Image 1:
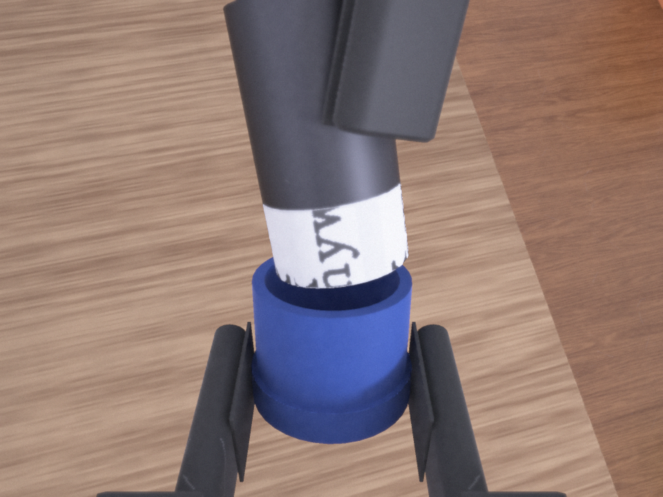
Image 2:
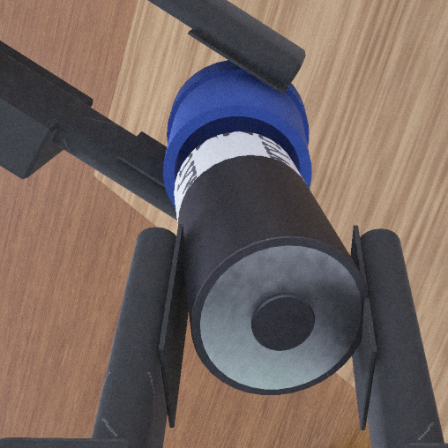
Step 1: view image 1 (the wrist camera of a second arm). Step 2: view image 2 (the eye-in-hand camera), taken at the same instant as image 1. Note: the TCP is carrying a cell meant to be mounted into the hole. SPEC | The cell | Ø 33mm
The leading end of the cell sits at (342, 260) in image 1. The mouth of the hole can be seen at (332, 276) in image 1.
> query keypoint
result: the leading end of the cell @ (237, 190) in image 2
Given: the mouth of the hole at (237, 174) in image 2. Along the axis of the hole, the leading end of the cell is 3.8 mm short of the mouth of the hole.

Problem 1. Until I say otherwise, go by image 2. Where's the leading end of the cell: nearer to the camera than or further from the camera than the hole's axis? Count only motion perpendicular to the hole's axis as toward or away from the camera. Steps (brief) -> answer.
Image 2: tip at (237, 190), hole at (237, 174)
Image 1: tip at (342, 260), hole at (332, 276)
Let g be the gap along the axis, d the offset away from image 2's camera, and s the offset to the right in image 2
s ≈ -0.1 mm
In image 2 it looks 4.2 mm out along the axis: 0.45 g + 0.89 d = 4.2
In image 1 it looks 4.0 mm out along the axis: 0.89 g + 0.22 d + 0.39 s = 4.0
Solving: g = 3.9 mm, d = 2.8 mm
Answer: Further

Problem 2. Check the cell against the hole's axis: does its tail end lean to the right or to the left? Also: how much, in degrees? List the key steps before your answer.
Tip at (237, 190)
50 mm back along its center line: (271, 288)
If it were straight, that would be at (235, 311)
The difference has a component of 35.7 px to the right
At about 5.1 px/mm, that's 35.7 / 5.1 = 7.0 mm
Its tail end leans asin(7.0 / 50) = 8° that way, so its tip points to the left
Answer: Right, 8 deg

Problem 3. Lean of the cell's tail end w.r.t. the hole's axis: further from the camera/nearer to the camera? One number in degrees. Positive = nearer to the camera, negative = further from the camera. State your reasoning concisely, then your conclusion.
Tip at (237, 190)
50 mm back along its center line: (271, 288)
If it were straight, that would be at (235, 311)
The difference has a component of 21.2 px nearer to the camera
At about 4.18 px/mm, that's 21.2 / 4.18 = 5.1 mm
Its tail end leans asin(5.1 / 50) = 6° that way, so its tip points further from the camera
Answer: +6

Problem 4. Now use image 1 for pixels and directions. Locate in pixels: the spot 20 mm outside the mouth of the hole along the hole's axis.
(332, 200)

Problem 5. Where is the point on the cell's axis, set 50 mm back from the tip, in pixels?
(308, 49)

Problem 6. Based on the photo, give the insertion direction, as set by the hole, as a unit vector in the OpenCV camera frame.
[-0.01, 0.92, 0.40]

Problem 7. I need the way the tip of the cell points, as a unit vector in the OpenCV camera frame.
[0.15, 0.93, 0.33]

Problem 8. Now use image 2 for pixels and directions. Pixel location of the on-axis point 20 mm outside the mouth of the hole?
(237, 212)

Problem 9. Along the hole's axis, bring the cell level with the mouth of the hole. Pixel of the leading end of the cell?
(237, 184)

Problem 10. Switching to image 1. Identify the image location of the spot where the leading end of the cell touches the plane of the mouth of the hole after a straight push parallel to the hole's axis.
(341, 274)
